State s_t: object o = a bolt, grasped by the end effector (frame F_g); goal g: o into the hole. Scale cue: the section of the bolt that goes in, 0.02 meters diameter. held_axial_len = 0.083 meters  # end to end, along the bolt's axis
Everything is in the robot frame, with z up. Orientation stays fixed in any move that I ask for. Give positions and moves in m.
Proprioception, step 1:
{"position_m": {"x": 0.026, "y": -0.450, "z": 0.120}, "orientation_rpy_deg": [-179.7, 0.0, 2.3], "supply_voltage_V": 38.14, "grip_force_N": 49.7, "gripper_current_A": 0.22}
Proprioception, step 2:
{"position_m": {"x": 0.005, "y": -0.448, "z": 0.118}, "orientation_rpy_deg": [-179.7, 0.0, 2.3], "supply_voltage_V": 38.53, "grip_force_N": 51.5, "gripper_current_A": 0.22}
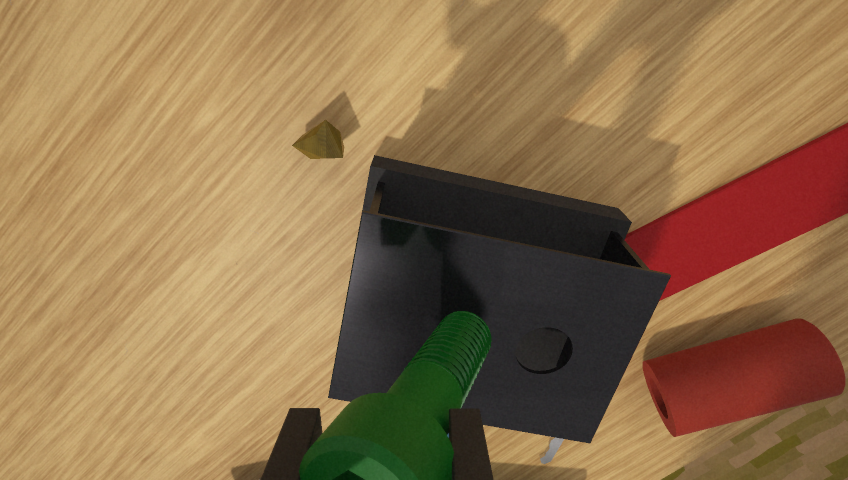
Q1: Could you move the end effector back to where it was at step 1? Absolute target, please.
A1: {"x": 0.026, "y": -0.450, "z": 0.120}

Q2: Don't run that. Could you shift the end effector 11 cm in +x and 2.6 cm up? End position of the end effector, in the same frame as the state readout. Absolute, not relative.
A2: {"x": 0.115, "y": -0.448, "z": 0.144}
